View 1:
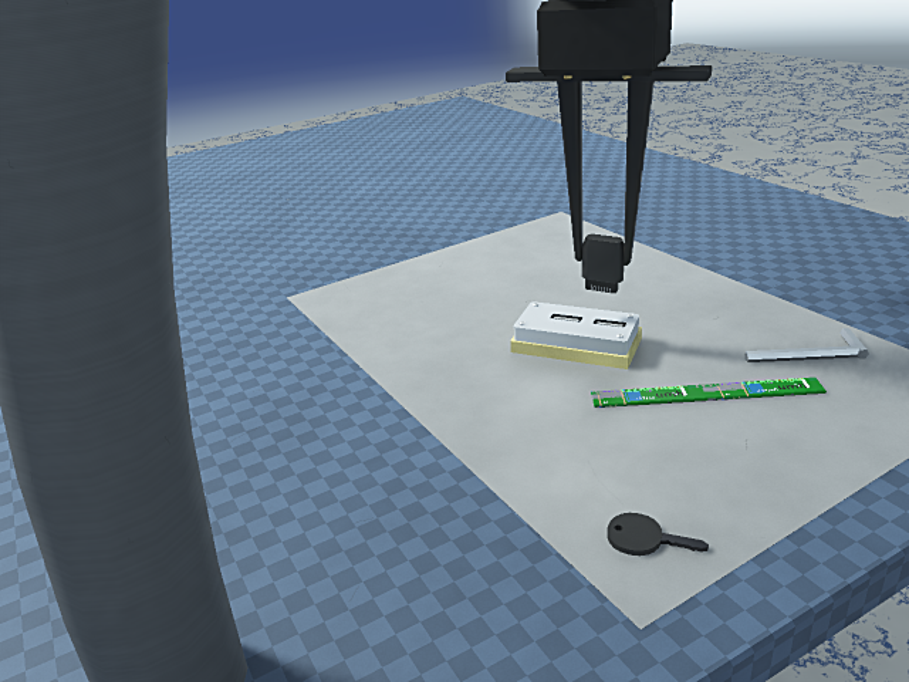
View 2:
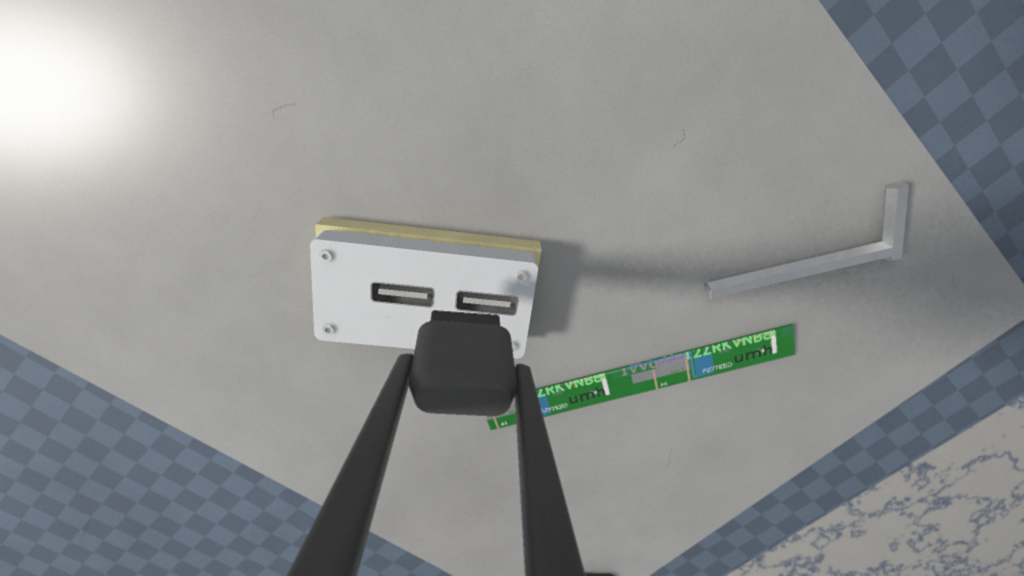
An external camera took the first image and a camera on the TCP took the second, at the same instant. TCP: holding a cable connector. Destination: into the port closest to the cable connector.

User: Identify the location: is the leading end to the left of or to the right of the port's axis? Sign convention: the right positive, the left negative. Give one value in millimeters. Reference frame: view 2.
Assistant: -7

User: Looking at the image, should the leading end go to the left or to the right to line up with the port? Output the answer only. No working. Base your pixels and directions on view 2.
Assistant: Right

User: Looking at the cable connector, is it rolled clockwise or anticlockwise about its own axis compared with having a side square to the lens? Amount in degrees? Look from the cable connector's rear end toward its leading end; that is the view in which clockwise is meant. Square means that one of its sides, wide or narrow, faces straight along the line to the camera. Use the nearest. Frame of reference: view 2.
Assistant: Clockwise, 3.7°

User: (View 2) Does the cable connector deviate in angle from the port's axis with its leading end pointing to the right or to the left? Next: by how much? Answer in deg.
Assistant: Left, 2.7°

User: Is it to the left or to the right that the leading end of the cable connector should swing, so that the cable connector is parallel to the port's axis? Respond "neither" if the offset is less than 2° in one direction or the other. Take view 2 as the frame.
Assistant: Right

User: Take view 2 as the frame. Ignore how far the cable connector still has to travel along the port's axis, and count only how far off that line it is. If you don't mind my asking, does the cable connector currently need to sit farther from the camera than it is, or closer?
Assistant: farther

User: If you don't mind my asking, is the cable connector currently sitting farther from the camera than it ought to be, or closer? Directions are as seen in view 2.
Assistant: closer

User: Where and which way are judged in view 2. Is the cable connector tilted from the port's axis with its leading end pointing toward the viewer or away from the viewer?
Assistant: Toward

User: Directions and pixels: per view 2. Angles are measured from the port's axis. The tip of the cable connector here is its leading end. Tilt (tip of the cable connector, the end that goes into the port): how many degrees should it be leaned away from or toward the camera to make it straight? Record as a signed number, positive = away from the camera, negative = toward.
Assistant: 2.9°
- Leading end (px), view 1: x=601, y=289
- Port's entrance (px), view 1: x=609, y=323
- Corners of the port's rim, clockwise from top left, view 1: x=595, y=318, x=627, y=322, x=624, y=327, x=592, y=323
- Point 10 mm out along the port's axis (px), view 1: x=609, y=310
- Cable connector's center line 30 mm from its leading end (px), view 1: x=603, y=249
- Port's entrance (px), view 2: x=486, y=303
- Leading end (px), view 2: x=465, y=321
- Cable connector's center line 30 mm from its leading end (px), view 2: x=463, y=380
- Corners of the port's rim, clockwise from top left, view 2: x=457, y=291, x=517, y=297, x=515, y=315, x=455, y=309
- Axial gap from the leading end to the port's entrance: 23 mm
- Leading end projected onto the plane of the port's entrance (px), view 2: x=468, y=291
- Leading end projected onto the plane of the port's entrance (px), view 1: x=601, y=319

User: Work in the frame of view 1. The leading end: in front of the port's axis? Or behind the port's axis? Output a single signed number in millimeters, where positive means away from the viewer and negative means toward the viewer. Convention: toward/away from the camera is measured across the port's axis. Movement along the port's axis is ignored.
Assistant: 6
